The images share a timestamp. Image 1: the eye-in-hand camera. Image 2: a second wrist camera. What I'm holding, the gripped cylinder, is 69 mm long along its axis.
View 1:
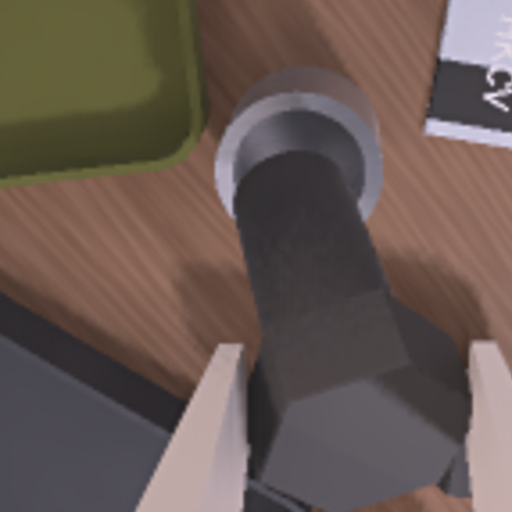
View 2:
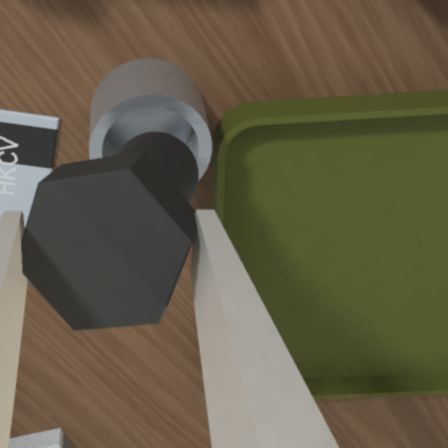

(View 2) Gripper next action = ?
Swing the gripped cylinder's back end 11.2° to the right and 18.2° away from the viewer, pivoting on its tip. Then slide it straight in.
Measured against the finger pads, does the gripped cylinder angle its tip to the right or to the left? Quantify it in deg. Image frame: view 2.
right, 13.4°
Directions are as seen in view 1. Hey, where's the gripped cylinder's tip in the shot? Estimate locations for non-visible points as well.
(289, 194)
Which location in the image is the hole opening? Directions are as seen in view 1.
(299, 173)
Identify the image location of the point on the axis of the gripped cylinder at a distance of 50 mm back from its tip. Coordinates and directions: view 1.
(343, 364)
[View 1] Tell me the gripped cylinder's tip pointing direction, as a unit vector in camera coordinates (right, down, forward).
[-0.23, -0.73, 0.65]
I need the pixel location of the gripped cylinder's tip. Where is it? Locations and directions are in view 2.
(156, 172)
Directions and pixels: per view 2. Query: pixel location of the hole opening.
(150, 151)
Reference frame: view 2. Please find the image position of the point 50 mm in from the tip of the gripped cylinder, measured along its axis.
(119, 226)
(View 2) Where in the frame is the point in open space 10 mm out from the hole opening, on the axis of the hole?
(151, 168)
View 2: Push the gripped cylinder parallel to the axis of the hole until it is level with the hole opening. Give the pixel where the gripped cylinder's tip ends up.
(154, 150)
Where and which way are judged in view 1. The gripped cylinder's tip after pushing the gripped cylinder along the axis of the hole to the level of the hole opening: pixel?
(293, 174)
